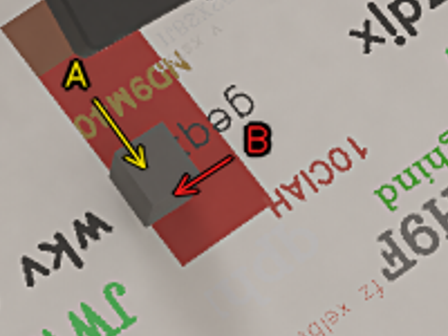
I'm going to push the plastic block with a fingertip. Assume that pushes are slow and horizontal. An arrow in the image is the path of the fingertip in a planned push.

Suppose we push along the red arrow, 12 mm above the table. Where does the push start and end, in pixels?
From (230, 158) to (176, 193)

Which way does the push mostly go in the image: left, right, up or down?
left

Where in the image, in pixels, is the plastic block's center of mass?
(153, 175)

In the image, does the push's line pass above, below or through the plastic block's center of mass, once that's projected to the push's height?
Below it

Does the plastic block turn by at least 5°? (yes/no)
yes
